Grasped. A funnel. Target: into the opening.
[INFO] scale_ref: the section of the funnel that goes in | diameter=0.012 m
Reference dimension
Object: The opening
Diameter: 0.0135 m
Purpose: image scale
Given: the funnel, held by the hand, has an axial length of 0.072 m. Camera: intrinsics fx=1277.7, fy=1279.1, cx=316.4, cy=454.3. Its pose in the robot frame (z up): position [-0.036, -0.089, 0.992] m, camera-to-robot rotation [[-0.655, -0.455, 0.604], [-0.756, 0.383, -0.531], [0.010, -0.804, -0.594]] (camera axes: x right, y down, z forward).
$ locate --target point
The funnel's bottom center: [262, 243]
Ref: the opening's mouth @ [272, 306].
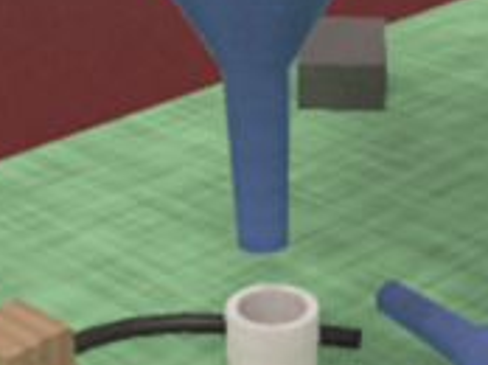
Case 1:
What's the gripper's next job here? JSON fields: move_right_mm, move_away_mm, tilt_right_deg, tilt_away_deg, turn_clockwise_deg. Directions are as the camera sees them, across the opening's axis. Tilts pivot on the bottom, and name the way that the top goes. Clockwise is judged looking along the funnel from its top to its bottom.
{"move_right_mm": 1.6, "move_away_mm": -5.8, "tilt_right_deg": 1, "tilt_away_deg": -4, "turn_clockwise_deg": 0}

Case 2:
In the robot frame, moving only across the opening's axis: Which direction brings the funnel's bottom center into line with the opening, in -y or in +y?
+y

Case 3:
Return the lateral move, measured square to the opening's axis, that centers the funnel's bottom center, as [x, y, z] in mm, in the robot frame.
[-5.5, 2.4, 0.0]

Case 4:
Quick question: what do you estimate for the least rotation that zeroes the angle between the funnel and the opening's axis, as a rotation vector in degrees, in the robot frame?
[-1, -4, 0]

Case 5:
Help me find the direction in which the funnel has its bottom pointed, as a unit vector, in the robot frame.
[-0.06, 0.02, -1.00]
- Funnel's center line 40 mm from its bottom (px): [254, 24]
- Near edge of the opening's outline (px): [272, 325]
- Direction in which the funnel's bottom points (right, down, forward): [0.01, 0.84, 0.54]
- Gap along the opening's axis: 10.2 mm
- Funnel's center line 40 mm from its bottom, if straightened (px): [259, 29]
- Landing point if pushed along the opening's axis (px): [263, 291]
